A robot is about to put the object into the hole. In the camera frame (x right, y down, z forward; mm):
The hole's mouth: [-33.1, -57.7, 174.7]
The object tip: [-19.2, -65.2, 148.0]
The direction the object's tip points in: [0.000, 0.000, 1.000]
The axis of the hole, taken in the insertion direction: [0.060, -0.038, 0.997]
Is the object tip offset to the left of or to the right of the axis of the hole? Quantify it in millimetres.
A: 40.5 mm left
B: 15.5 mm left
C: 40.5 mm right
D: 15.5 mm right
D
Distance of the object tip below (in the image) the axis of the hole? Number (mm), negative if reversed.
-8.5
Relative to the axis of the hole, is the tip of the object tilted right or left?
Left
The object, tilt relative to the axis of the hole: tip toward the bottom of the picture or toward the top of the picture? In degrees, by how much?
Down, 2°
